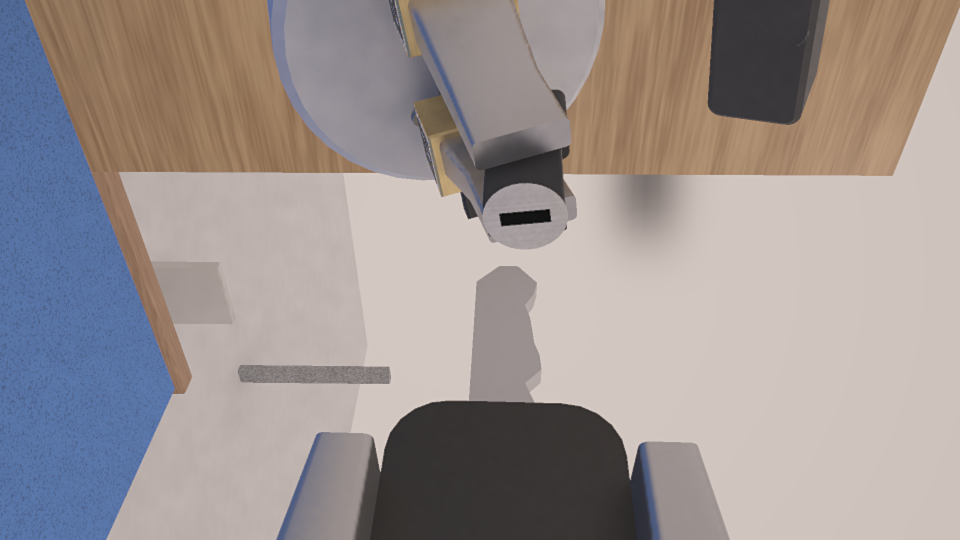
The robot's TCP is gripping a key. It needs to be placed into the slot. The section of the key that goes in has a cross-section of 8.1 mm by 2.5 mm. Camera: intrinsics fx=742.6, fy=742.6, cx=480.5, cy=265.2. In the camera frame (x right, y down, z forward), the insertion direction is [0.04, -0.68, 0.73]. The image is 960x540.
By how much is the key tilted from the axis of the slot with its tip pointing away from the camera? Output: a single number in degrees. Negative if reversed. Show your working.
If it were straight, the key would be seen about 44° from end-on
It's seen about 44° from end-on
Its tail end leans 44 - 44 = 0°
=> 0
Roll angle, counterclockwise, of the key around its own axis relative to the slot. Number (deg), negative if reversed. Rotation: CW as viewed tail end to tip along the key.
-8
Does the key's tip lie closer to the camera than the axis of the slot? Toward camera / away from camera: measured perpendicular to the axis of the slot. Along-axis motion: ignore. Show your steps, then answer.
Tip at (508,273), slot at (525,217)
Gap along the axis ≈ 24.7 mm
Pushed straight in, it lands at (510,163)
Its miss has a component of 53.8 px closer to the camera
Scale that way ≈ 4.99 px/mm
Offset = 53.8 / 4.99 = 10.8 mm
=> Yes
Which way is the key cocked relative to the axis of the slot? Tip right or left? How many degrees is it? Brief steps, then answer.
Tip at (508,273)
30 mm back along its center line: (504,476)
If it were straight, that would be at (504,476)
The difference has a component of 0.0 px left
At about 9.84 px/mm, that's 0.0 / 9.84 = 0.0 mm
Its tail end leans asin(0.0 / 30) = 0° that way
=> 0 degrees
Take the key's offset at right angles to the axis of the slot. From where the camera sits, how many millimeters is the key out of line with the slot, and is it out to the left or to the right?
2.4 mm, to the left
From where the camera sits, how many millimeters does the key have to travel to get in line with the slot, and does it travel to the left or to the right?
2.4 mm, to the right
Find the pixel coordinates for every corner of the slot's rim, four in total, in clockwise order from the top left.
(498,213), (550,208), (551,221), (501,226)
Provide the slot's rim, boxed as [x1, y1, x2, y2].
[498, 208, 551, 226]
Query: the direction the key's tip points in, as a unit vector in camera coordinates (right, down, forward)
[0.04, -0.68, 0.73]
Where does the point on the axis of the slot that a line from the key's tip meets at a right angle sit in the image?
(525,328)
